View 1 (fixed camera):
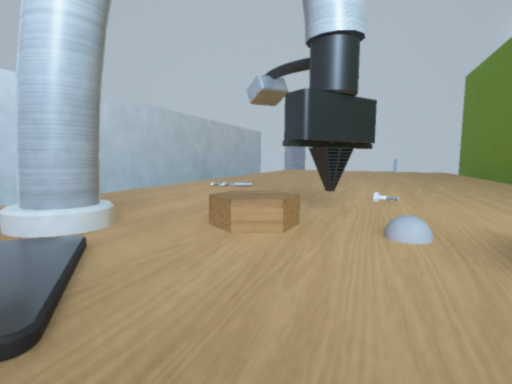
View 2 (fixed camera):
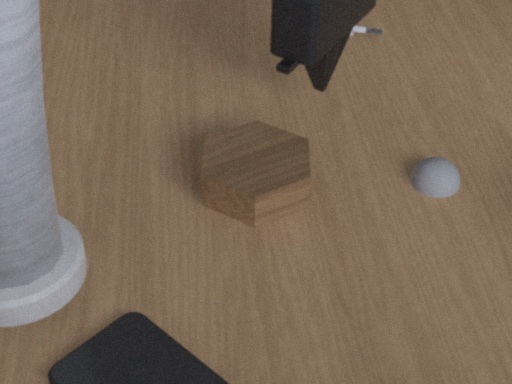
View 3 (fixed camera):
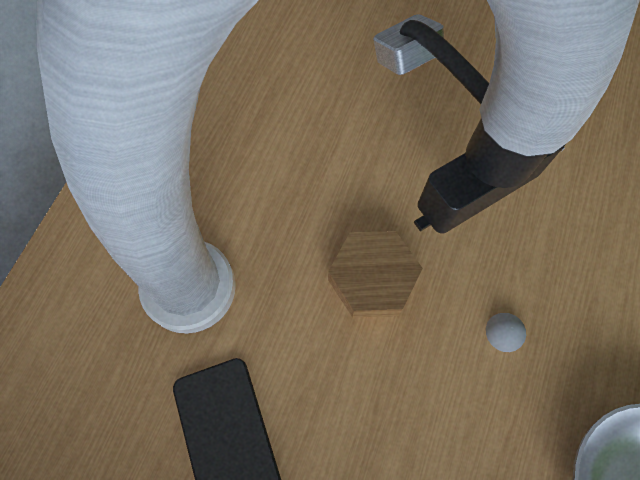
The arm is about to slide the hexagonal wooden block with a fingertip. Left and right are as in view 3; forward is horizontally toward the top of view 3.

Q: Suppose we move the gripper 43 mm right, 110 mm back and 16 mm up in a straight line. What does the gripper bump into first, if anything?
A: Nothing
